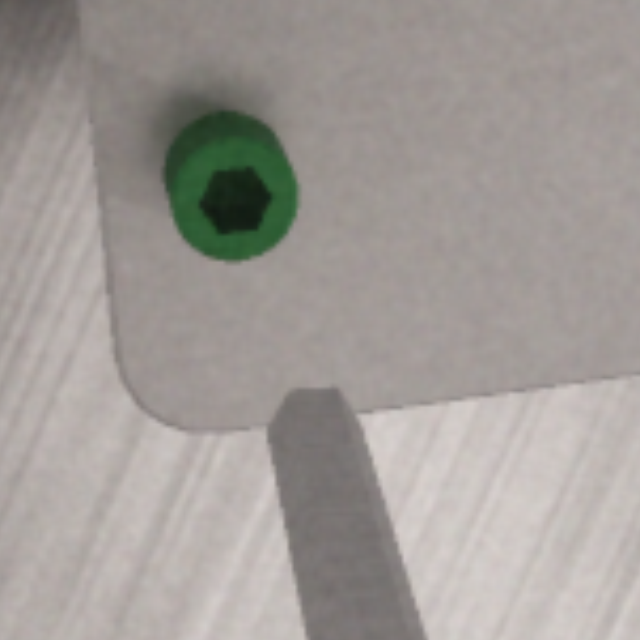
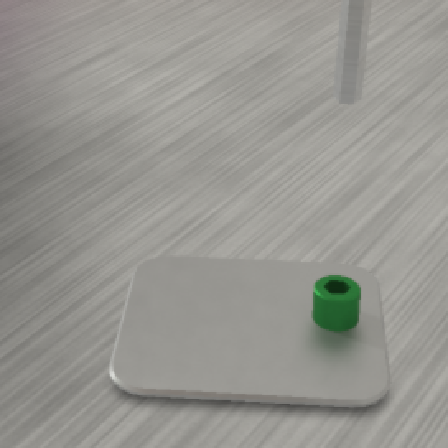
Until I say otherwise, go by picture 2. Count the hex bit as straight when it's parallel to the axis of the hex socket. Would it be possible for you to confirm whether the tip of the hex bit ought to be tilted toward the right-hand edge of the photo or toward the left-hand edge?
It ought to be tilted toward the right-hand edge.

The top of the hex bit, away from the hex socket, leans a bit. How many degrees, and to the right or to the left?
2.4° to the right
